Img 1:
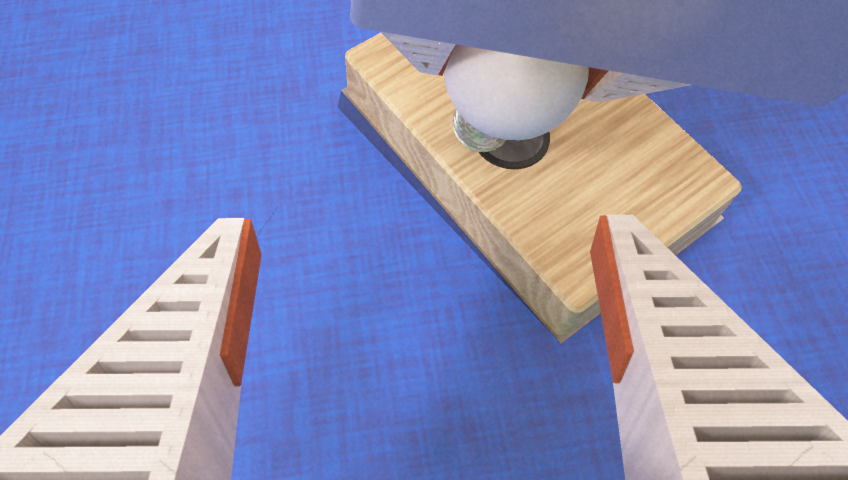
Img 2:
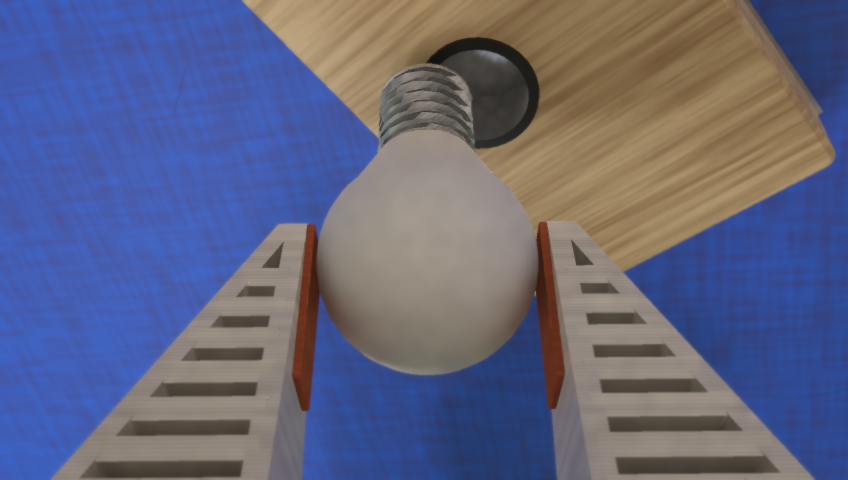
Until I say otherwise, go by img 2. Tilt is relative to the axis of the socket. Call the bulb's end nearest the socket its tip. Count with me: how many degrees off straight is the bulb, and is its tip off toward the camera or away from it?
12 degrees, toward the camera.
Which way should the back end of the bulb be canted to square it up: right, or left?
It should be canted left.
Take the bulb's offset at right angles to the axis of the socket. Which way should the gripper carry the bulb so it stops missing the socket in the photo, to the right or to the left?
It should carry it to the right.
